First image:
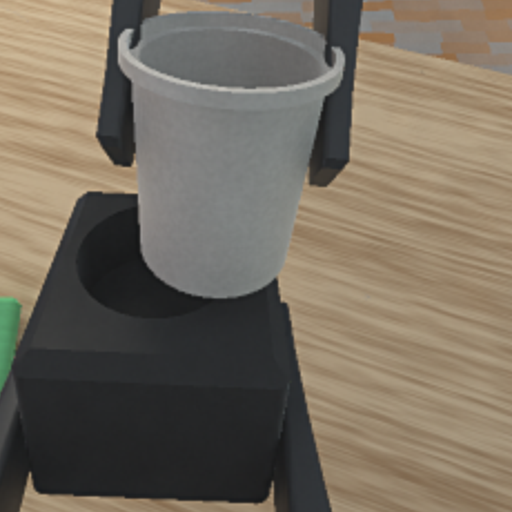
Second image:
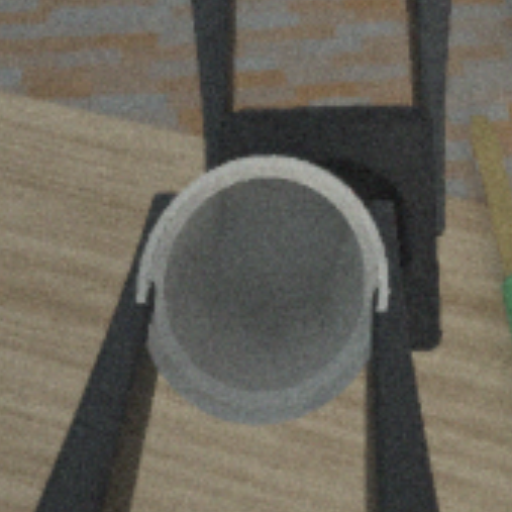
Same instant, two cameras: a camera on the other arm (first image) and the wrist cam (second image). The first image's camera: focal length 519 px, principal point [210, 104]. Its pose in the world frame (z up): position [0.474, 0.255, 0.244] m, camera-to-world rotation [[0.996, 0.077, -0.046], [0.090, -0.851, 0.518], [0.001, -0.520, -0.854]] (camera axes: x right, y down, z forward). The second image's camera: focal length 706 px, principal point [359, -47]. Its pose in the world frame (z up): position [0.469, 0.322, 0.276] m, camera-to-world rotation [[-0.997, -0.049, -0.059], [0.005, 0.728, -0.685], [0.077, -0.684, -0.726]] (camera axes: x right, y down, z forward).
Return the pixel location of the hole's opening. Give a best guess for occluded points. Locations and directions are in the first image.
[158, 253]

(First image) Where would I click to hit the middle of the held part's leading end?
[213, 241]

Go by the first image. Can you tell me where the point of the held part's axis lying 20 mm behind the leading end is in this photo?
[224, 127]

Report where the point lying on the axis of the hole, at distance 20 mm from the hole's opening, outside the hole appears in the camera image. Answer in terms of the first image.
[159, 147]

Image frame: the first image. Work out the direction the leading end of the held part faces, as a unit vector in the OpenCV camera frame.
[-0.06, 0.89, 0.45]

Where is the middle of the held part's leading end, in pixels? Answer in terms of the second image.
[280, 231]

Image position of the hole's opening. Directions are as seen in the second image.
[335, 240]

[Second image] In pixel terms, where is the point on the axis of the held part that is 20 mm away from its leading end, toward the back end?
[271, 261]

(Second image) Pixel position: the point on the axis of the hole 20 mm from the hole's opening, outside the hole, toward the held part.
[340, 271]

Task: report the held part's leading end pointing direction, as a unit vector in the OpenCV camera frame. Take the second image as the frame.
[-0.05, 0.19, 0.98]

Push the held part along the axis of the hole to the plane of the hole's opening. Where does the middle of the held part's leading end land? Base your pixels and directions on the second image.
[281, 224]

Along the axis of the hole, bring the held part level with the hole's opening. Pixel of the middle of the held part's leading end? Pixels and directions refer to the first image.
[212, 268]

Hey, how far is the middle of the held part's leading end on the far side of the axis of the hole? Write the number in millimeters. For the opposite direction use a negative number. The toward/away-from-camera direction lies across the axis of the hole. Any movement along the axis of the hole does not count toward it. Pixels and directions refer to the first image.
-3.1

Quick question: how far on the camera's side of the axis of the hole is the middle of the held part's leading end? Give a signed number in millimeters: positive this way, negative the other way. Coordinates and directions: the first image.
3.1

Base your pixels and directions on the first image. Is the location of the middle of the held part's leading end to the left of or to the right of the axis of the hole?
right

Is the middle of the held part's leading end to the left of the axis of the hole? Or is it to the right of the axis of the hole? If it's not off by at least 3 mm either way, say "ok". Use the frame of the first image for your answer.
right
